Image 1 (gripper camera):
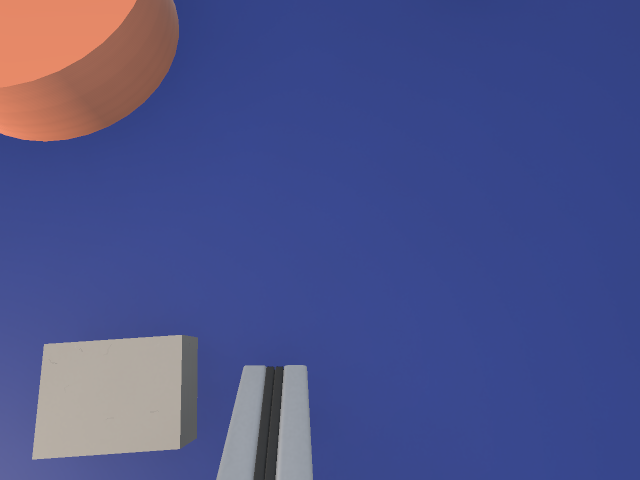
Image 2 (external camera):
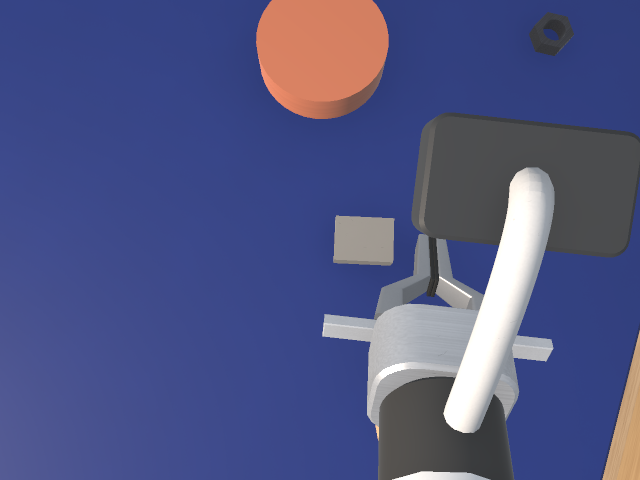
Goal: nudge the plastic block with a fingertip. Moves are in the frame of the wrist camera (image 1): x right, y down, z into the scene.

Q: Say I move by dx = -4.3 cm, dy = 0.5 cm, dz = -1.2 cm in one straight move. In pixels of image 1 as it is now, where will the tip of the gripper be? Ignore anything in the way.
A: [54, 425]

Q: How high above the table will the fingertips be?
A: 1.7 cm

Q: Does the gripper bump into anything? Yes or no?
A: Yes
